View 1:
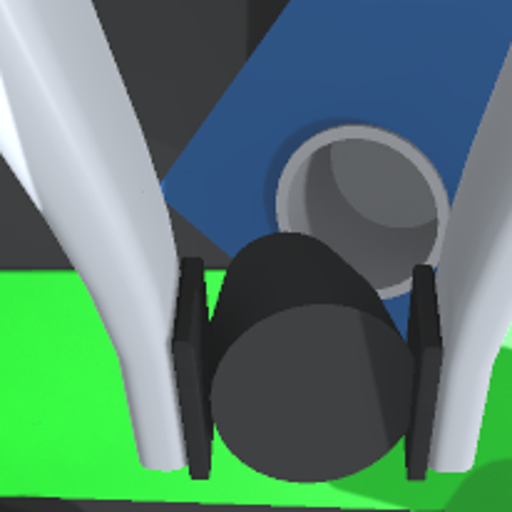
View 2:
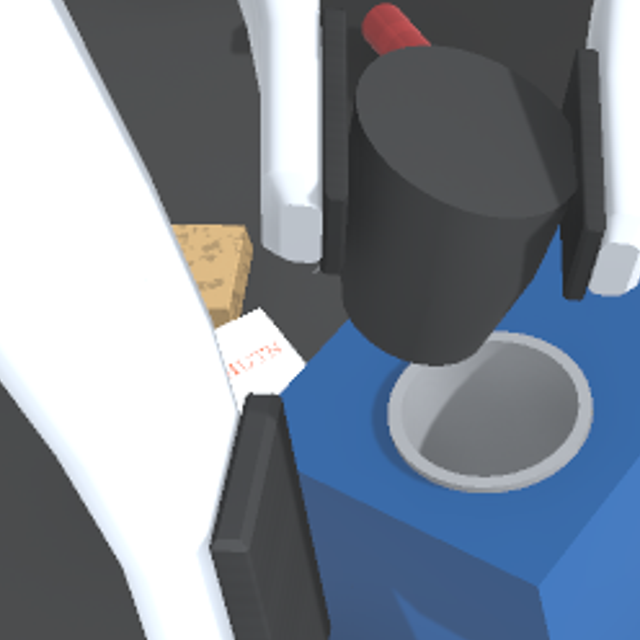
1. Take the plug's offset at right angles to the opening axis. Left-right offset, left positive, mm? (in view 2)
6 mm

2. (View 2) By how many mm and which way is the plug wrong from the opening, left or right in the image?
6 mm left

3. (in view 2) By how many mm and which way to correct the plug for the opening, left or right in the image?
6 mm right

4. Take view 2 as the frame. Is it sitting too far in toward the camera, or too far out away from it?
Too far in toward the camera

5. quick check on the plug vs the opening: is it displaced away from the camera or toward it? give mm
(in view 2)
toward the camera, 2 mm

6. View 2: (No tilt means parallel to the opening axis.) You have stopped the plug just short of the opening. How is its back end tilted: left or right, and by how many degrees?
Right, 23°
